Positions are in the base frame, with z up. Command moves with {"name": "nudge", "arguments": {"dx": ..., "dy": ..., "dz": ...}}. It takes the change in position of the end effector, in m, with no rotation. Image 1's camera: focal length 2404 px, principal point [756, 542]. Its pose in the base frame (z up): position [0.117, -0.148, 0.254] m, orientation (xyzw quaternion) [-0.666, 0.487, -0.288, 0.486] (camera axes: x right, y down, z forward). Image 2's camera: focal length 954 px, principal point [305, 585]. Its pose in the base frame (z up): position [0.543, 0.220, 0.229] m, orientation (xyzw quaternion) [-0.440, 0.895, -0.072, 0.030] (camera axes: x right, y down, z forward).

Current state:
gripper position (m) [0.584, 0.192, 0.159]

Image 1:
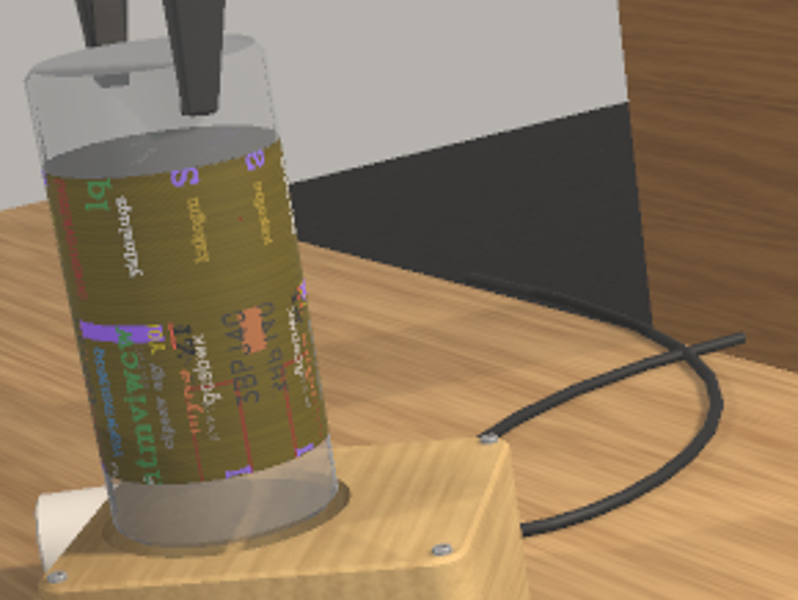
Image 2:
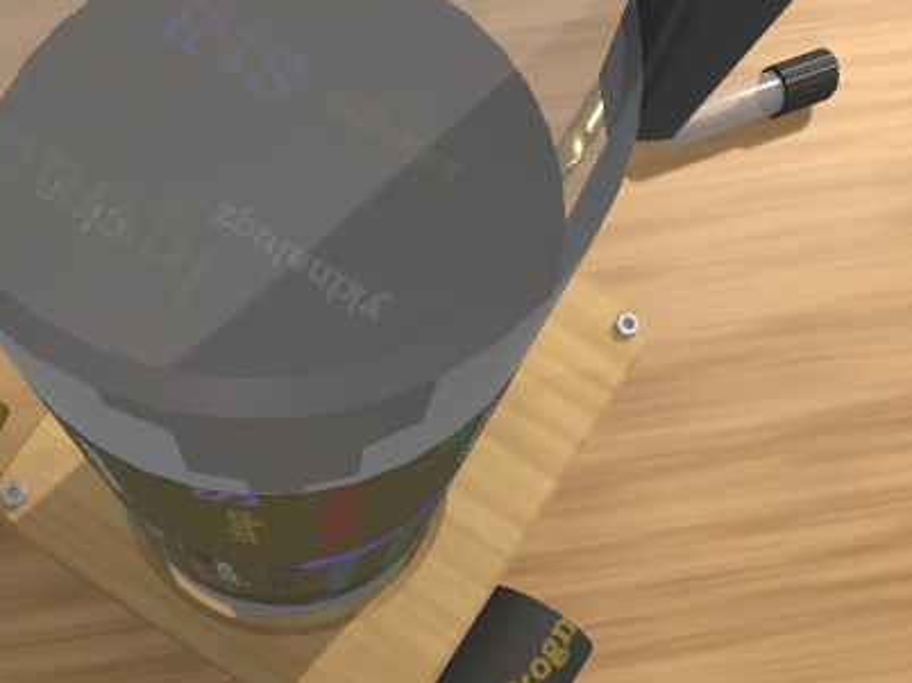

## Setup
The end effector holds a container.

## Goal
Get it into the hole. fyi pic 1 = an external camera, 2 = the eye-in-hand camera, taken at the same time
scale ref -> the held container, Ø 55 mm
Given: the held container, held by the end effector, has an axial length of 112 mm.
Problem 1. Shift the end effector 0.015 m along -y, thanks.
{"name": "nudge", "arguments": {"dx": 0.000, "dy": -0.015, "dz": 0.000}}
